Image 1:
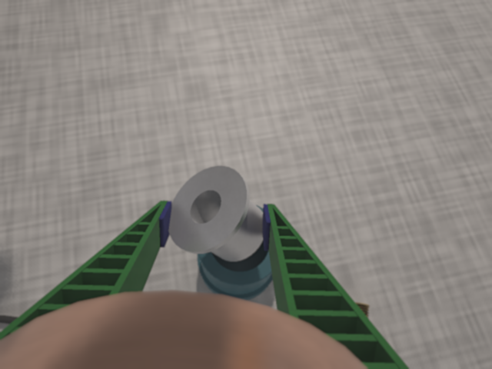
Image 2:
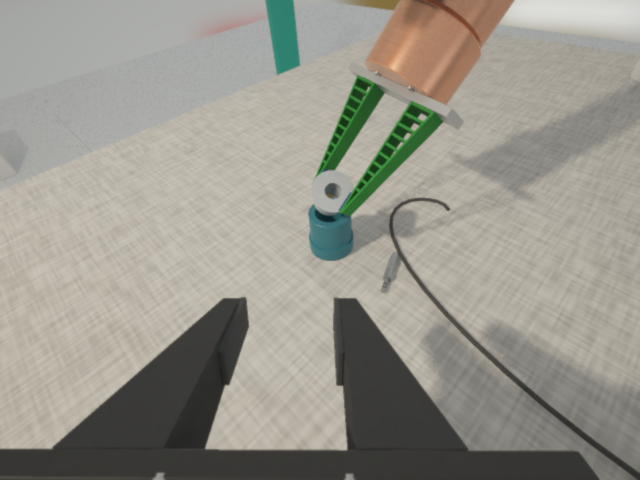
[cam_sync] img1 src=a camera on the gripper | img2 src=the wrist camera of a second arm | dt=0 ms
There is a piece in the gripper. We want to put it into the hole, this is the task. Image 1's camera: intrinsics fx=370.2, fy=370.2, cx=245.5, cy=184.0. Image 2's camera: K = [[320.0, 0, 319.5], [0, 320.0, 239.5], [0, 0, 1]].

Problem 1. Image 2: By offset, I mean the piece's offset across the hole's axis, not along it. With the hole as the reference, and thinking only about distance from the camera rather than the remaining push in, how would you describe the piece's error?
Closer to the camera than the target
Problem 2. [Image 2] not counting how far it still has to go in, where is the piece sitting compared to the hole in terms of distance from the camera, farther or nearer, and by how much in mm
nearer, 1.3 mm
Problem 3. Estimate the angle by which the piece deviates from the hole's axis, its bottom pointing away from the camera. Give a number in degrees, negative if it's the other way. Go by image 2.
+32
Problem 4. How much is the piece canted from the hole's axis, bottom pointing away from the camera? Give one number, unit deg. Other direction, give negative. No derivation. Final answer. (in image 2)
+32
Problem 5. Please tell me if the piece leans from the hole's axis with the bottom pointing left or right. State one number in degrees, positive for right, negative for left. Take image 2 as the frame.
-9
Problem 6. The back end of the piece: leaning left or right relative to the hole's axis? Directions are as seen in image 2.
Right
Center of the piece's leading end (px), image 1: (238, 231)
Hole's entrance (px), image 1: (239, 241)
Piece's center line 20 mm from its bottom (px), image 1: (211, 210)
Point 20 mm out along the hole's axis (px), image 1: (241, 228)
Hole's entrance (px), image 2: (329, 212)
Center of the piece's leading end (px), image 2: (328, 201)
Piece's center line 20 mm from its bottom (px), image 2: (332, 192)
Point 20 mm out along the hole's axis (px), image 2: (328, 194)
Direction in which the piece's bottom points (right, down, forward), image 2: [-0.11, 0.21, 0.97]
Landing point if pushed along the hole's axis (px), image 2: (329, 212)
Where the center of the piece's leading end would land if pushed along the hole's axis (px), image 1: (237, 240)
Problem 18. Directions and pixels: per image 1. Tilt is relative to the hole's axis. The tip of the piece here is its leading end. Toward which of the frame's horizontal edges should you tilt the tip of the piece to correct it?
Toward the top edge
